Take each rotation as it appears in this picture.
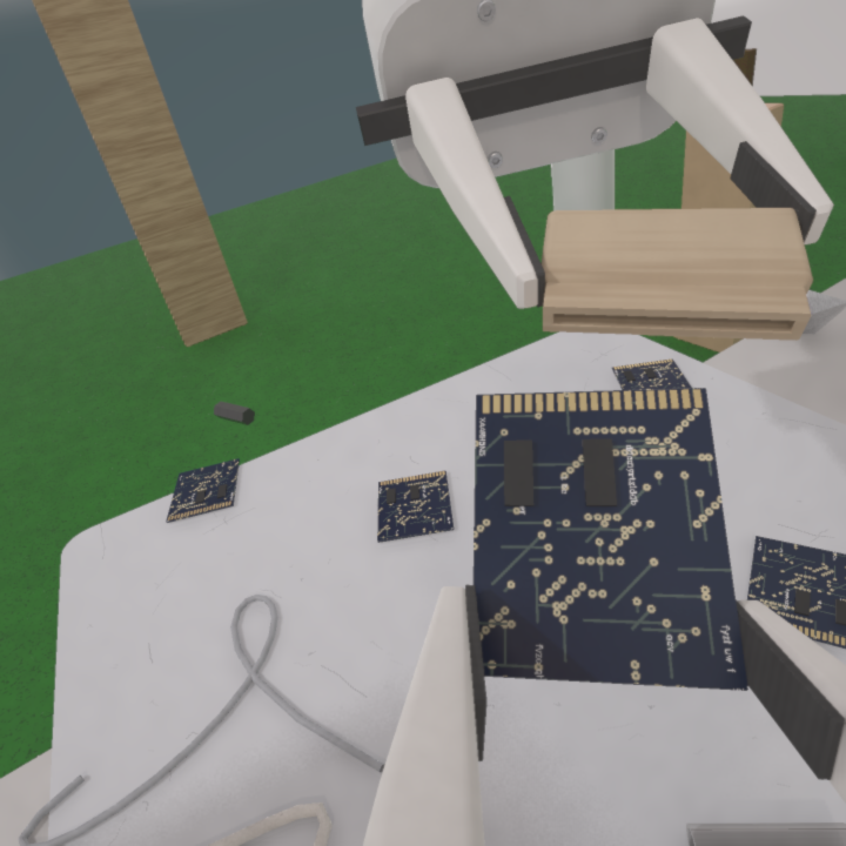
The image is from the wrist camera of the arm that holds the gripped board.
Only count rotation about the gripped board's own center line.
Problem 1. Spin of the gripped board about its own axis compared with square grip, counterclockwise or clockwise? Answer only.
counterclockwise

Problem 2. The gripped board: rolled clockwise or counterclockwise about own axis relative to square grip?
counterclockwise
